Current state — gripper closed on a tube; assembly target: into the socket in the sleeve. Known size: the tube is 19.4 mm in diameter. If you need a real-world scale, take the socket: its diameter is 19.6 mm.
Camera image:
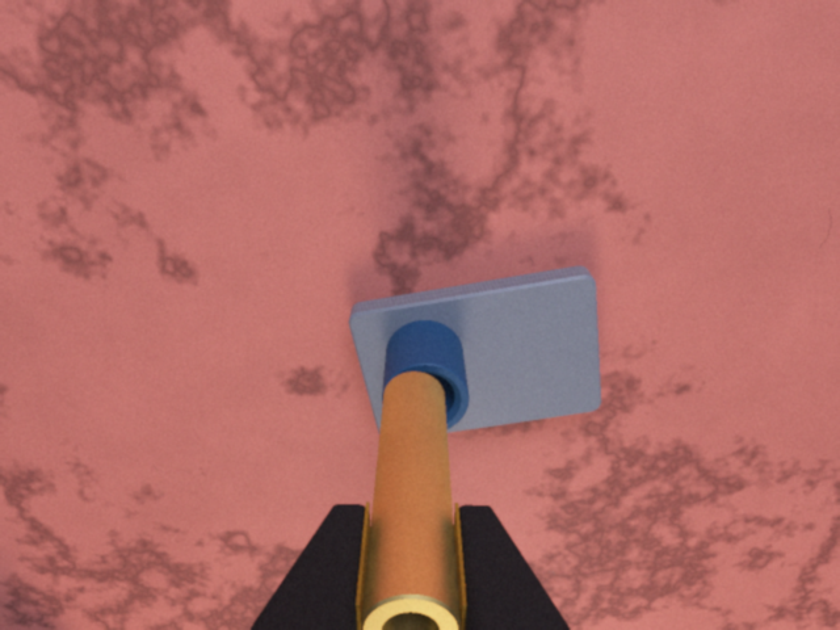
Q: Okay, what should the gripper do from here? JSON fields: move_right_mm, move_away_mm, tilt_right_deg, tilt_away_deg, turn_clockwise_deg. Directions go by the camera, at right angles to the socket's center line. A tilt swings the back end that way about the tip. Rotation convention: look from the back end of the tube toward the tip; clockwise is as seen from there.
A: {"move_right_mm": 3.7, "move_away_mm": 5.9, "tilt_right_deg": 0, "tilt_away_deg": 3, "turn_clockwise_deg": 0}
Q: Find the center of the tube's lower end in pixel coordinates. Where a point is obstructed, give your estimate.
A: [414, 398]
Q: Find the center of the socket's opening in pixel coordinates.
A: [425, 400]
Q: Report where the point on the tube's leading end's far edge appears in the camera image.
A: [414, 423]
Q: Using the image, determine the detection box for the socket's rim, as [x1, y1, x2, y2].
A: [395, 376, 455, 424]
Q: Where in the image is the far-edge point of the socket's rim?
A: [425, 424]
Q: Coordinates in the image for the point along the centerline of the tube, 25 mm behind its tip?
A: [413, 447]
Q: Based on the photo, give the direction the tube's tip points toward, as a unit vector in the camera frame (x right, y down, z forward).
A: [0.00, -0.43, 0.90]
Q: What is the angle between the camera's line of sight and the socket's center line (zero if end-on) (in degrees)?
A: 36
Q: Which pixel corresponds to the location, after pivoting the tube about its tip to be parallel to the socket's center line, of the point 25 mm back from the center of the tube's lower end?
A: [413, 451]
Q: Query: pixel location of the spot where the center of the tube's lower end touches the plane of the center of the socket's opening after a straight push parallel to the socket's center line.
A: [414, 386]
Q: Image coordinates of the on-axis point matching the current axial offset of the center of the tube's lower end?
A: [425, 412]
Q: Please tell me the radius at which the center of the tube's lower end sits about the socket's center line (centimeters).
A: 0.69
